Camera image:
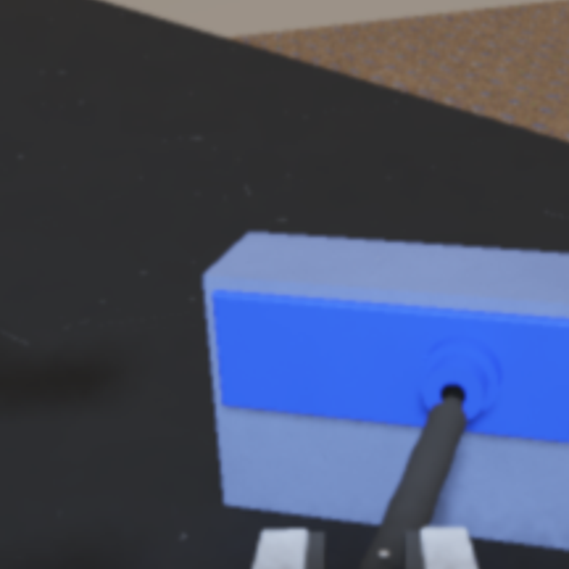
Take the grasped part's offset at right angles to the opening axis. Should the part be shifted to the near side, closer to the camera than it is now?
No

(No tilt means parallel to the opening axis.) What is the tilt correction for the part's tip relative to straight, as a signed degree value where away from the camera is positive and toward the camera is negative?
+2°

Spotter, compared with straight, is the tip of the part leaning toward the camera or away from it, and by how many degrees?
Toward the camera, 2°
